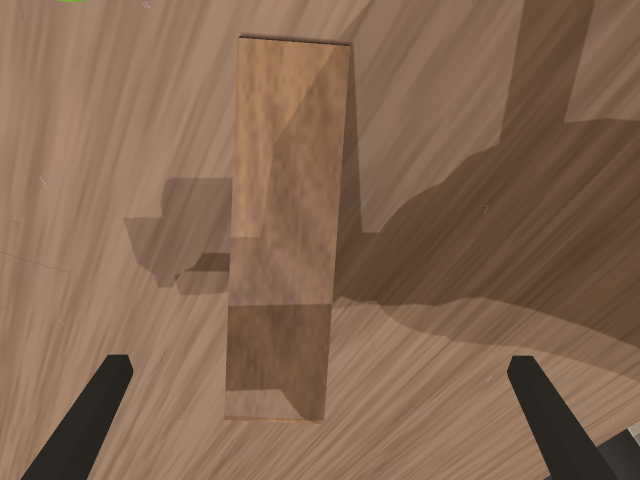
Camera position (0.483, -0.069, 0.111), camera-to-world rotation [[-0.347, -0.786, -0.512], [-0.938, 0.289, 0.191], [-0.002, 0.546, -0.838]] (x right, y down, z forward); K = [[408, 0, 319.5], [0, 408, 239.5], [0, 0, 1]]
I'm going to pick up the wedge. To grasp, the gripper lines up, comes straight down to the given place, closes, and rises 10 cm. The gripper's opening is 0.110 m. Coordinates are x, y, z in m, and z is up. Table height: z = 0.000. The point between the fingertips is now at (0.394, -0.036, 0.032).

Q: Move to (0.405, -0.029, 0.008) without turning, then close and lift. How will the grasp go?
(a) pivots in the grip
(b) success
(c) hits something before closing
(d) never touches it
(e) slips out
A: b

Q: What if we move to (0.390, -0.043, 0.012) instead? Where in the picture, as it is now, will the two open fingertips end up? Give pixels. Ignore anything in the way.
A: (178, 318) and (510, 318)

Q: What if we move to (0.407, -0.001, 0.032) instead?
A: (2, 363) and (380, 364)

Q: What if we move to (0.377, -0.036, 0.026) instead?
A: (168, 381) and (508, 382)

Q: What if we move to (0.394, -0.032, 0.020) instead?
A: (135, 335) and (482, 336)
